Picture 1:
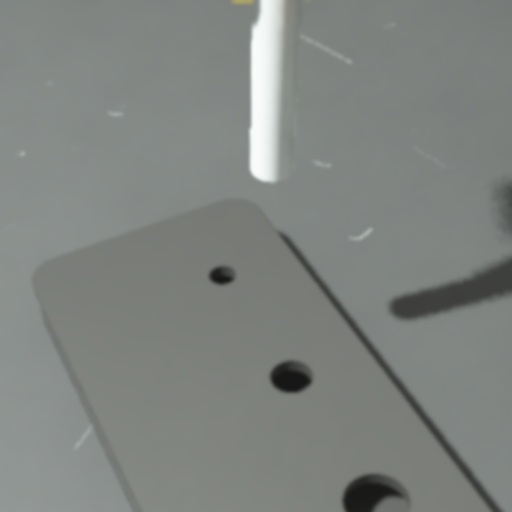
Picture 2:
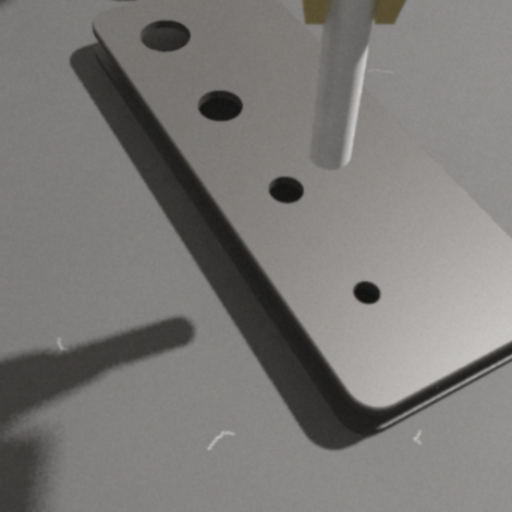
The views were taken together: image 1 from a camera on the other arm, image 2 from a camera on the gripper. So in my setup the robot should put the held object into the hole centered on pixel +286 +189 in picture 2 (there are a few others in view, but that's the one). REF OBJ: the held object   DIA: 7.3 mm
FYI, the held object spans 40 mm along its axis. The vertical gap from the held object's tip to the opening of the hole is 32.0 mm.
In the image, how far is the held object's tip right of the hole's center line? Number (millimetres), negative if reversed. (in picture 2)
7
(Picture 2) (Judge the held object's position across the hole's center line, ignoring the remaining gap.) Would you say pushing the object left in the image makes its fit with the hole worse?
No
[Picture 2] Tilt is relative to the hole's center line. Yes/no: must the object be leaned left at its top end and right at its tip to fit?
no
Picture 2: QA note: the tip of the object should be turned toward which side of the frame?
Left
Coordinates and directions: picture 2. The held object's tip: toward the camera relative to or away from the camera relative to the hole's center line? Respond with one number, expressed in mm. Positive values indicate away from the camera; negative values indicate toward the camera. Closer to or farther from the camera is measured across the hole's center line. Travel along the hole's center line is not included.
-18
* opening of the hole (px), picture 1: (291, 376)
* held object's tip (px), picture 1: (272, 171)
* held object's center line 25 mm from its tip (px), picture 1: (277, 33)
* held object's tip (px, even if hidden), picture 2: (329, 156)
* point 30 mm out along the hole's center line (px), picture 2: (299, 92)
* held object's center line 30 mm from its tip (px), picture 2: (347, 23)
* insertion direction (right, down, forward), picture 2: [0.00, 0.65, 0.76]
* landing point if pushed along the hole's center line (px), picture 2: (309, 259)
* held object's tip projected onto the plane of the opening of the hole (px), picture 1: (275, 303)
